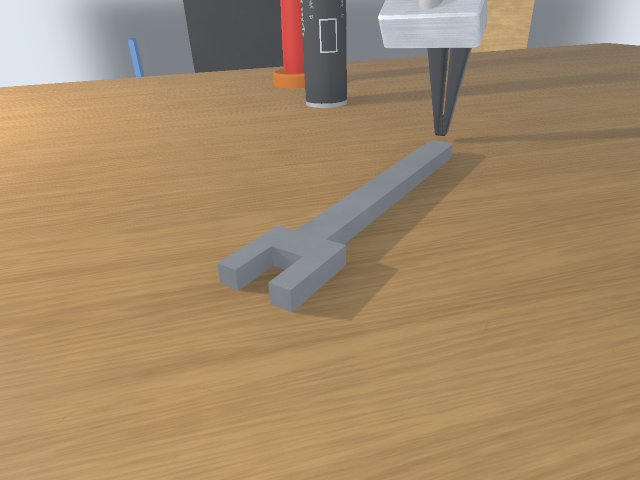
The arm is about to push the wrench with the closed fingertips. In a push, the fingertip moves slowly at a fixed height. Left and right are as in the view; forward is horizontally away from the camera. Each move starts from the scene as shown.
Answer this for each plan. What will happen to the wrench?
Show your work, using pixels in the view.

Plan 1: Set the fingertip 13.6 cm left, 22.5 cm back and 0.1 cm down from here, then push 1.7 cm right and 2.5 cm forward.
Center of mass: [367, 202]
Path: [263, 278] to [303, 249]
The line of the push goes through the center of mass.
That leaves almost no lever to turn it.
Answer: It slides along with almost no turn.

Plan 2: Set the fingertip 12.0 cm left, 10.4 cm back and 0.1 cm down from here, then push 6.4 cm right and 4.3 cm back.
Center of mass: [367, 202]
Path: [305, 181] to [407, 203]
Looking along the push, its line passes 1.1 cm left of the center of mass.
Pushing on the left turns it clockwise.
Answer: It slides, and turns clockwise by about 20° (seen from above).

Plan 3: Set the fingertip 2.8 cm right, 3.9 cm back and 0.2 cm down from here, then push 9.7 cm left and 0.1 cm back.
Center of mass: [367, 202]
Path: [486, 148] to [368, 153]
Looking along the push, its line passes 10.3 cm right of the center of mass.
Pushing on the right turns it counterclockwise.
Answer: It slides, and turns counterclockwise by about 20° (seen from above).

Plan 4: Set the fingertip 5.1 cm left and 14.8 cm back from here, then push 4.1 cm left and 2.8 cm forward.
Center of mass: [367, 202]
Path: [416, 202] to [345, 187]
Looking along the push, its line passes 1.3 cm right of the center of mass.
Pushing on the right turns it counterclockwise.
Answer: It slides, and turns counterclockwise by about 20° (seen from above).

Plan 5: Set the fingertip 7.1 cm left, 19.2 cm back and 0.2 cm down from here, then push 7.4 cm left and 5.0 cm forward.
Center of mass: [367, 202]
Path: [393, 241] to [262, 207]
Looking along the push, its line passes 3.5 cm left of the center of mass.
Pushing on the left turns it clockwise.
Answer: It slides, and turns clockwise by about 30° (seen from above).

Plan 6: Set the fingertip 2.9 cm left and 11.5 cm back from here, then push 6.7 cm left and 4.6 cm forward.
Center of mass: [367, 202]
Path: [439, 180] to [337, 162]
Looking along the push, its line passes 5.3 cm right of the center of mass.
Pushing on the right turns it counterclockwise.
Answer: It slides, and turns counterclockwise by about 30° (seen from above).

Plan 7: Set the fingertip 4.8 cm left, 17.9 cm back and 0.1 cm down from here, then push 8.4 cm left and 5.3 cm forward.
Center of mass: [367, 202]
Path: [433, 226] to [286, 194]
Looking along the push, its line passes 1.2 cm left of the center of mass.
Pushing on the left turns it clockwise.
Answer: It slides, and turns clockwise by about 25° (seen from above).

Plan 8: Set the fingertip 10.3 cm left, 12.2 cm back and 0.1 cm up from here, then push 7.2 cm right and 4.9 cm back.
Center of mass: [367, 202]
Path: [330, 188] to [459, 215]
Looking along the push, its line passes 0.6 cm left of the center of mass.
Pushing on the left turns it clockwise.
Answer: It slides, and turns clockwise by about 20° (seen from above).
